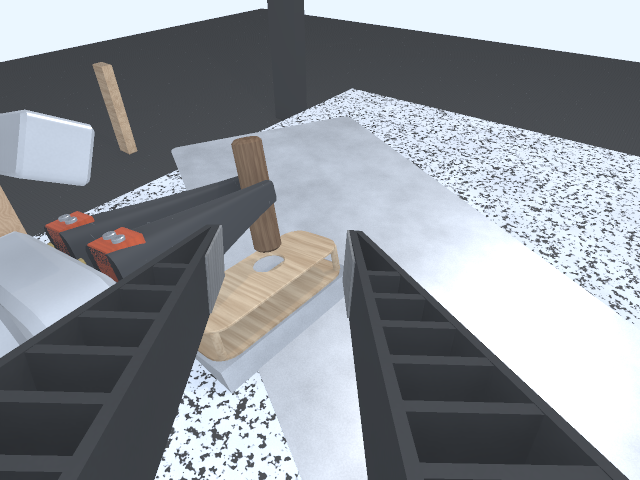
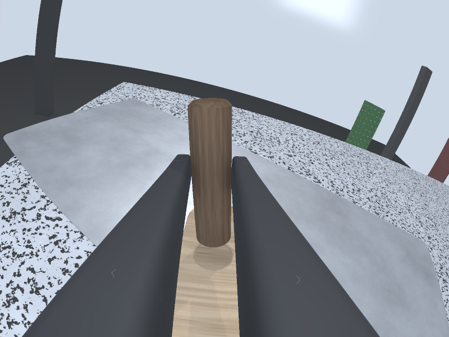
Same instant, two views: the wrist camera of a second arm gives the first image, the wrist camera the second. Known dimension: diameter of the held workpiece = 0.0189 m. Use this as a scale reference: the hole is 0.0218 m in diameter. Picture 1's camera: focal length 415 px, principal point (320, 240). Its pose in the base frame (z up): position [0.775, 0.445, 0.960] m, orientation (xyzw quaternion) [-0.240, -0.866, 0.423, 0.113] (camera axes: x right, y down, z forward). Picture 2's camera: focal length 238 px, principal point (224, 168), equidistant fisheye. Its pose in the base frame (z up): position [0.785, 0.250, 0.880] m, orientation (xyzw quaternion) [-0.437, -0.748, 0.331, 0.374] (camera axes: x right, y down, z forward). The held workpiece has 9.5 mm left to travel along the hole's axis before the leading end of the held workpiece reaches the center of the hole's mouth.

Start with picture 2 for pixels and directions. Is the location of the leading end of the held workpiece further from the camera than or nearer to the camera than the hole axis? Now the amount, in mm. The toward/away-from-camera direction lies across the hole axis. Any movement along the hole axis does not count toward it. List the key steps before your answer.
Picture 2: leading end at (213, 238), hole at (213, 254)
Picture 1: leading end at (268, 248), hole at (268, 262)
Let g be the gap along the axis, d the offset away from picture 2's camera, and s the offset to the right in picture 2
s ≈ -0.2 mm
In picture 2 it looks 8.7 mm out along the axis: 0.63 g + 0.78 d = 8.7
In picture 1 it looks 2.7 mm across the axis (right is positive): 0.8 d + 0.6 s = 2.7
Solving: g = 9.4 mm, d = 3.5 mm
Answer: further, 3.5 mm
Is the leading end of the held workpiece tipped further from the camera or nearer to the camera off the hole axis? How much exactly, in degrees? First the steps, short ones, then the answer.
Leading end at (213, 238)
50 mm back along its center line: (210, 153)
If it were straight, that would be at (217, 158)
The difference has a component of 5.9 px further from the camera
At about 1.05 px/mm, that's 5.9 / 1.05 = 5.6 mm
Its back end leans asin(5.6 / 50) = 6° that way, so its leading end points nearer to the camera
Answer: nearer, 6°
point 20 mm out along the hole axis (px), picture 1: (261, 237)
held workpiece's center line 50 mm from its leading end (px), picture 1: (253, 176)
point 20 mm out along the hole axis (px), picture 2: (214, 229)
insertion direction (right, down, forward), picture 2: [-0.05, 0.86, 0.51]
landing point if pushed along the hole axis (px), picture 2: (213, 249)
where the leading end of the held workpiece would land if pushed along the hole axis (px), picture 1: (271, 259)
